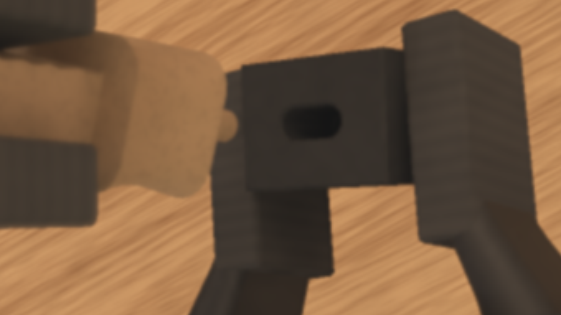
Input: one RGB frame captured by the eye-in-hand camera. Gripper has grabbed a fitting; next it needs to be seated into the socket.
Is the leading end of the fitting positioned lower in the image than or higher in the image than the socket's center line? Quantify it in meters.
lower, 0.0005 m
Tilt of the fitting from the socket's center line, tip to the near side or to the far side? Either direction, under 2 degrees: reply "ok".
ok
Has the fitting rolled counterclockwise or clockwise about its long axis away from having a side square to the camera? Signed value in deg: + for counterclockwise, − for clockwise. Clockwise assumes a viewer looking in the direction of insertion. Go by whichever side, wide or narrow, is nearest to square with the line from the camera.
-6
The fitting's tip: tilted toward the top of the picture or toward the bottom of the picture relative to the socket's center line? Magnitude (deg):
down, 3 degrees
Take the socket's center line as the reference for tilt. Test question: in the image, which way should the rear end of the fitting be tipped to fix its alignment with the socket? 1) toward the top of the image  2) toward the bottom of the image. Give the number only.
2
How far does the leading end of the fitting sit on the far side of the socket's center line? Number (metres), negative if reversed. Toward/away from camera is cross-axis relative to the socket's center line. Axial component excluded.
0.0062
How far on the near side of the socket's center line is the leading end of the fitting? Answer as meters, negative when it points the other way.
-0.0062
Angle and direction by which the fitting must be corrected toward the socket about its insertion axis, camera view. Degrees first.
16° counterclockwise
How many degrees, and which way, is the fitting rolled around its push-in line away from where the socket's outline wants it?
16° clockwise.
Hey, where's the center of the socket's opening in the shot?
(309,122)
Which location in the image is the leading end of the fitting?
(211,122)
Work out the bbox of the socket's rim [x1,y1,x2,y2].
[281, 104, 339, 140]
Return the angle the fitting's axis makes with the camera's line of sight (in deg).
39 degrees
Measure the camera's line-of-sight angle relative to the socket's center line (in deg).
33 degrees
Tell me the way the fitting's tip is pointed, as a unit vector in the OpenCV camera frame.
[0.64, 0.00, 0.77]
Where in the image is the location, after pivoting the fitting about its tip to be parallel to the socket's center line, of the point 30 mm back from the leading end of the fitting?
(27,114)
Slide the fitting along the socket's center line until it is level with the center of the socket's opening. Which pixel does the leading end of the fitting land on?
(268,124)
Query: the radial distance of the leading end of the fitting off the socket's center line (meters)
0.0062 m
